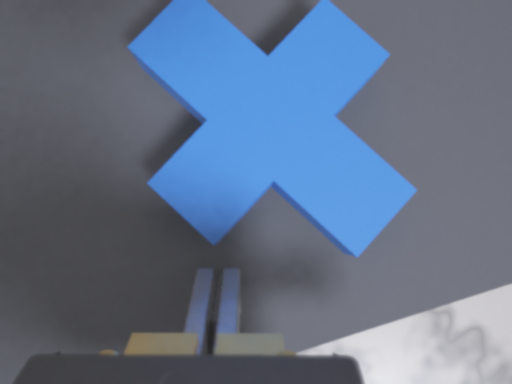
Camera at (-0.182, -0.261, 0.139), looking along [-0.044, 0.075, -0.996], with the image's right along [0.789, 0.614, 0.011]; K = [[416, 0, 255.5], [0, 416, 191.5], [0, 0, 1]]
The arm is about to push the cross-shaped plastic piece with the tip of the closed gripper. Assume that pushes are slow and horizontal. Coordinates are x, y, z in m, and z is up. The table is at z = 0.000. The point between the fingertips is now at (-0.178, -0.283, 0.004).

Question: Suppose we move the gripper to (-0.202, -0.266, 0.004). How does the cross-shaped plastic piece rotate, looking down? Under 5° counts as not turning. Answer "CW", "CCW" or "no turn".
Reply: CW
